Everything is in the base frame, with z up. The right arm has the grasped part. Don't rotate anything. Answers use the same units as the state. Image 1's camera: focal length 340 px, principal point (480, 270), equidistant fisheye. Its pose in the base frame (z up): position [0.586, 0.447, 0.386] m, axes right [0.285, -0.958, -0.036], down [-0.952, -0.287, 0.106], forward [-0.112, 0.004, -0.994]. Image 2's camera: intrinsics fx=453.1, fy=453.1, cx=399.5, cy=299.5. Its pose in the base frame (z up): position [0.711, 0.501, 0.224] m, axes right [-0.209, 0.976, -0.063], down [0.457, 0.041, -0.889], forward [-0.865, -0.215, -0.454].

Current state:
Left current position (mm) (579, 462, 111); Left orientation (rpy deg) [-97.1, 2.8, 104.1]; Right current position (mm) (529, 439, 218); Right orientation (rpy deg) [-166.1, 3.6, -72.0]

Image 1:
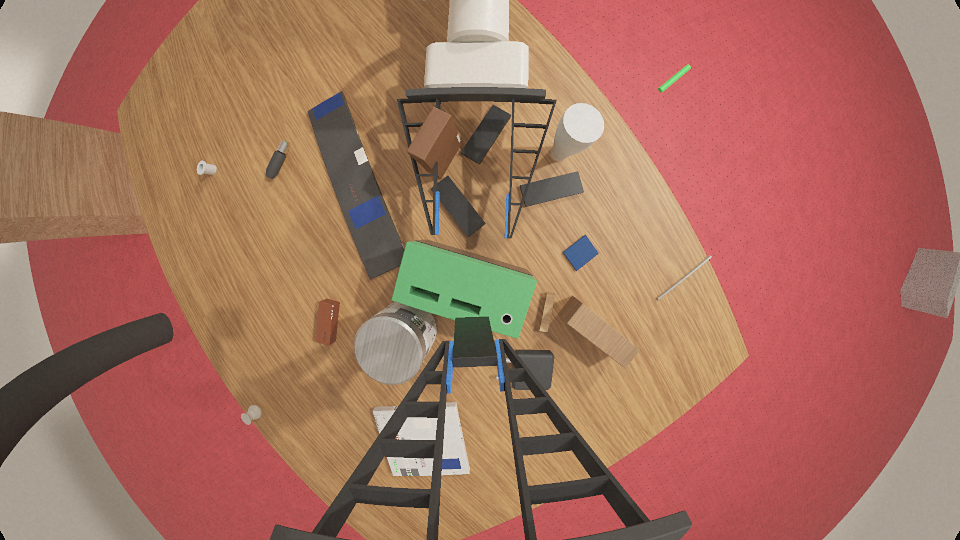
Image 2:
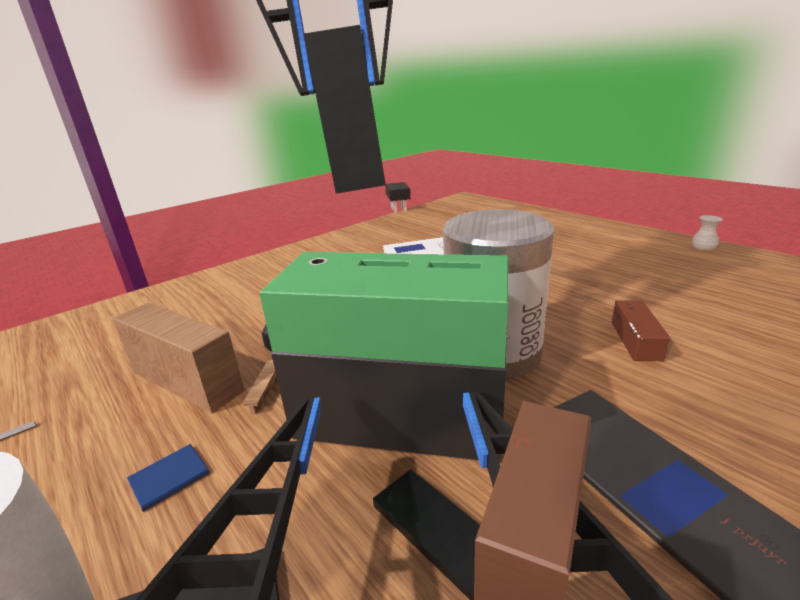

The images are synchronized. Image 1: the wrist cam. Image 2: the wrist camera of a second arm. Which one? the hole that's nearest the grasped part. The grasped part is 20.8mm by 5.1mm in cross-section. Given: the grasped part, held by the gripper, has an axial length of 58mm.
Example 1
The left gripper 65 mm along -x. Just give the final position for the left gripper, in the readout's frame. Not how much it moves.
(514, 462, 111)
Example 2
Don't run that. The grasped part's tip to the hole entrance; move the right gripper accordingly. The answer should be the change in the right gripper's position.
(0, 7, -33)
